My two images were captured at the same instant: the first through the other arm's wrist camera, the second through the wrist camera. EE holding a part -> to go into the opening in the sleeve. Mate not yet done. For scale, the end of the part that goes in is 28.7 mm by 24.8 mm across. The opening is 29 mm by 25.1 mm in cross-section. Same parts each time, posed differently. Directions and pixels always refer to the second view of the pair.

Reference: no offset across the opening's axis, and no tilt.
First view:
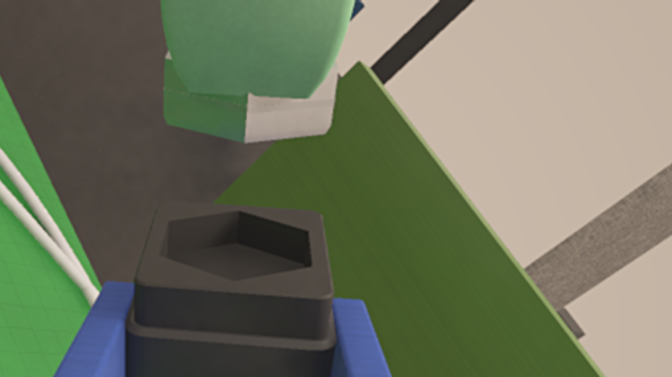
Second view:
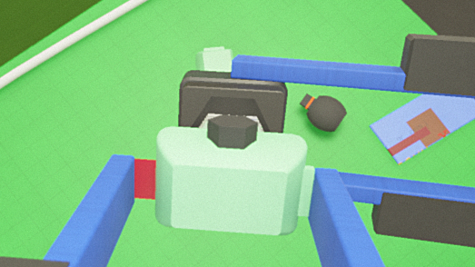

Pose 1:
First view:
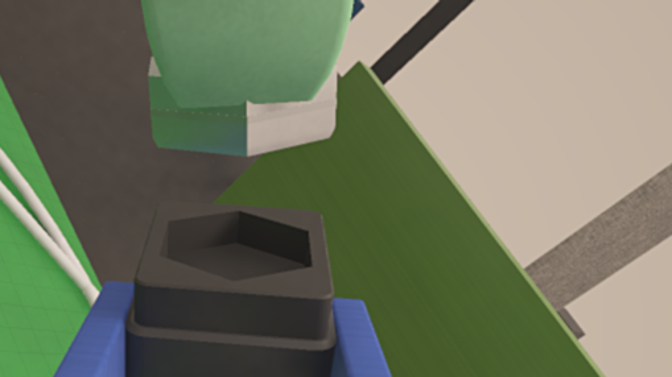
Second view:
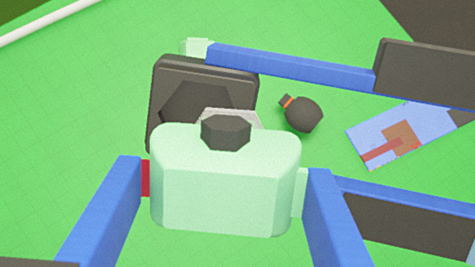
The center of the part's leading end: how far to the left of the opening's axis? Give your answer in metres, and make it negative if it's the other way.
-0.0105
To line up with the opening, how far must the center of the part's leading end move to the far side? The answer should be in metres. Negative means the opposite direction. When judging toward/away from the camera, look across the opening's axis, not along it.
-0.0010
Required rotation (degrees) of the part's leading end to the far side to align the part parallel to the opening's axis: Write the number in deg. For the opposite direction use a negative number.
+5

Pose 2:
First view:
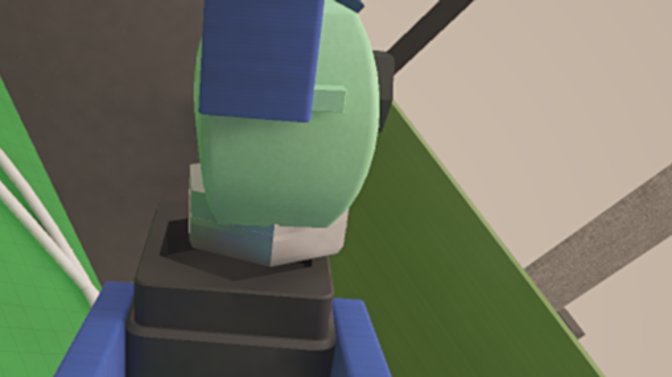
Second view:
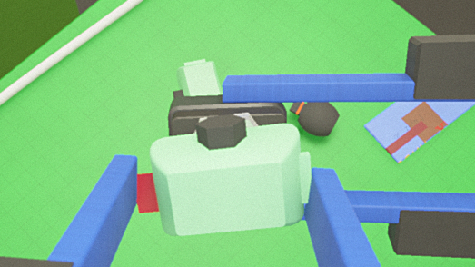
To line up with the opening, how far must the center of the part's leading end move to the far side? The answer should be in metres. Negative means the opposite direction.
+0.0040

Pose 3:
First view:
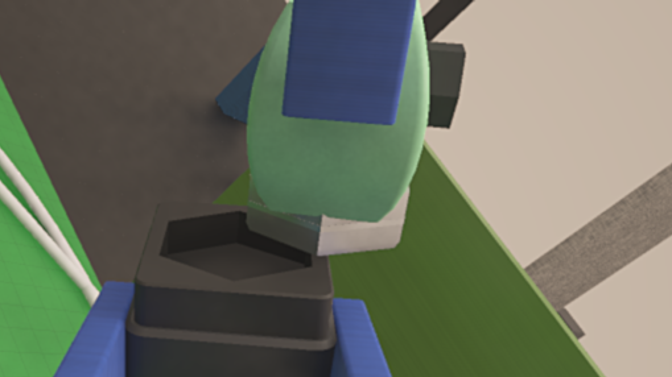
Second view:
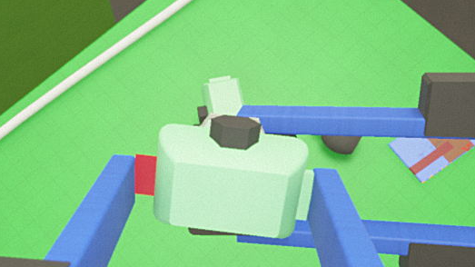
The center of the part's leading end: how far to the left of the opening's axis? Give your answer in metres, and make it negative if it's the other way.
+0.0038
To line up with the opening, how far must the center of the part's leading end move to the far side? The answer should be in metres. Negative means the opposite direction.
+0.0144
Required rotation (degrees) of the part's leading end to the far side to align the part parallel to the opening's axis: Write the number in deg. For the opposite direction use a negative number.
0

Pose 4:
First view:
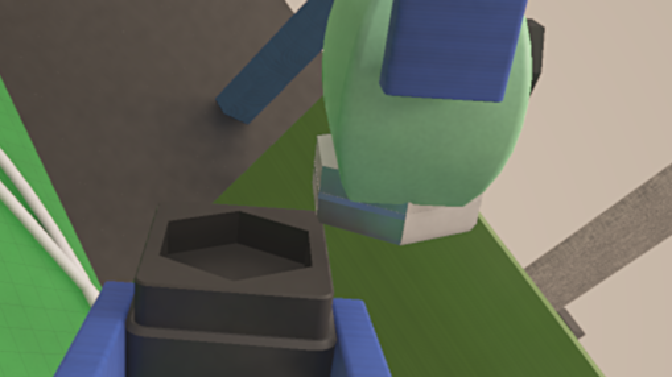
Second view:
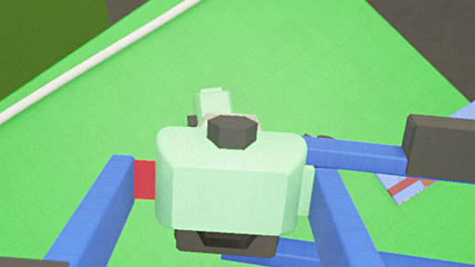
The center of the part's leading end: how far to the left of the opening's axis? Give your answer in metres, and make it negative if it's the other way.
+0.0007
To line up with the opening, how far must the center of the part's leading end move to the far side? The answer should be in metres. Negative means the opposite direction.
+0.0248
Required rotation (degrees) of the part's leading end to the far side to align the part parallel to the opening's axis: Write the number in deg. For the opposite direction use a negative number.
+1
